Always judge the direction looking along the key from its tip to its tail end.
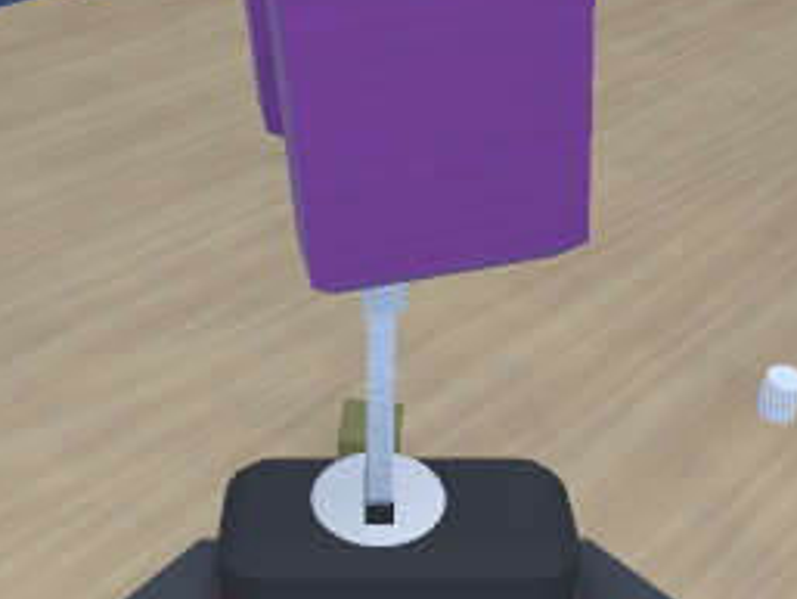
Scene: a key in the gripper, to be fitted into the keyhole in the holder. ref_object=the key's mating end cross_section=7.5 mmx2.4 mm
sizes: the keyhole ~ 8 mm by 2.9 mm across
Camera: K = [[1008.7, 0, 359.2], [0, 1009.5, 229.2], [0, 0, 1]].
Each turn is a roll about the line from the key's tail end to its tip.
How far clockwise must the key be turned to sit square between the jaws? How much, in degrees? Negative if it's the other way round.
11
